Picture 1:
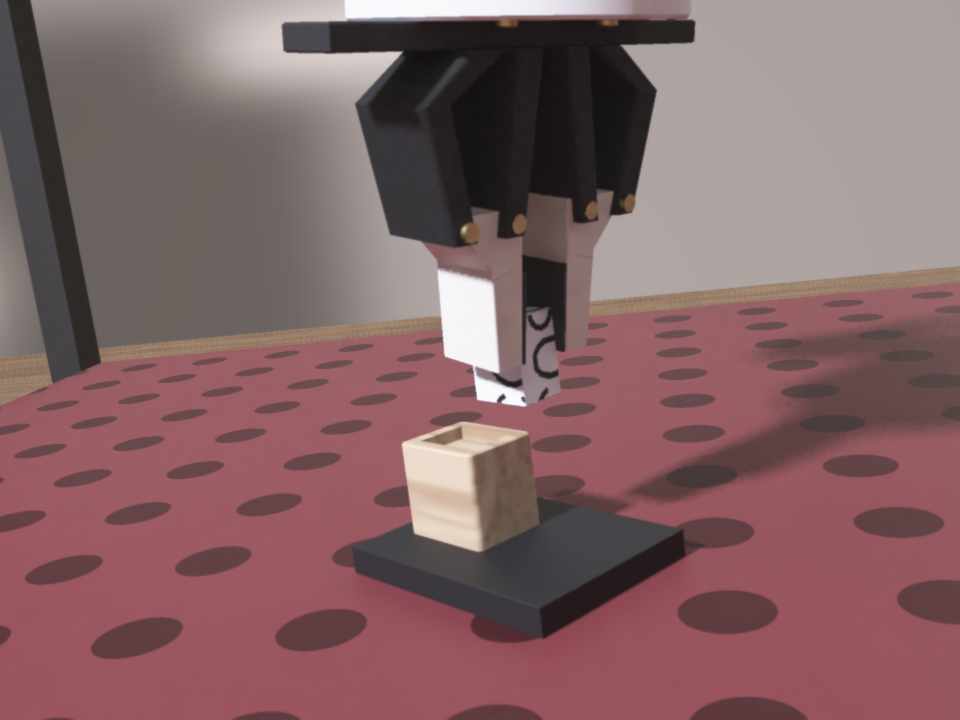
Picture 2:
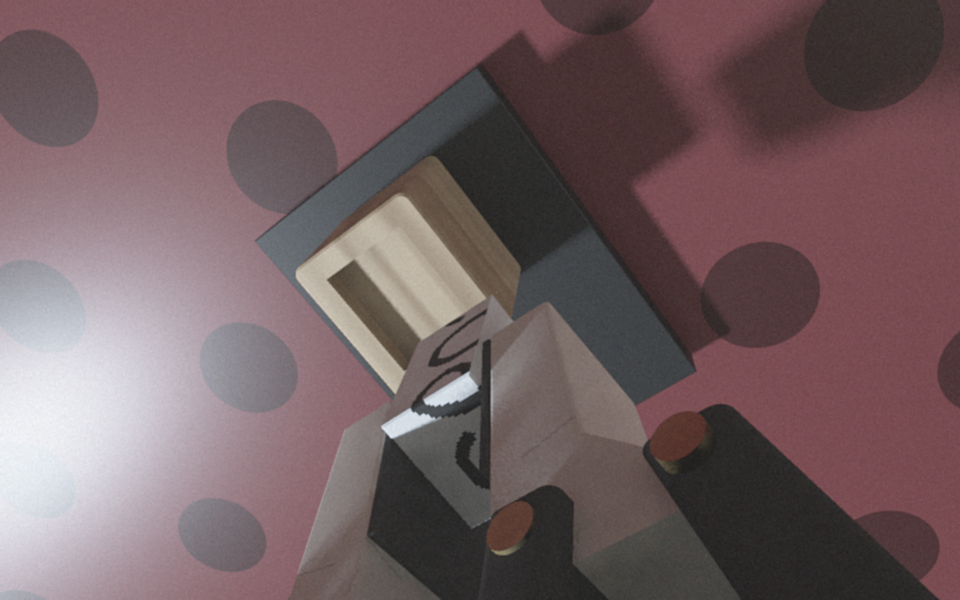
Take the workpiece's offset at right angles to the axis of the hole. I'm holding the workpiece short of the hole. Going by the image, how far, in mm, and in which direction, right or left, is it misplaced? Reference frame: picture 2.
16 mm, right
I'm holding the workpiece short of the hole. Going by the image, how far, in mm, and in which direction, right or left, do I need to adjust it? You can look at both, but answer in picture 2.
16 mm, left
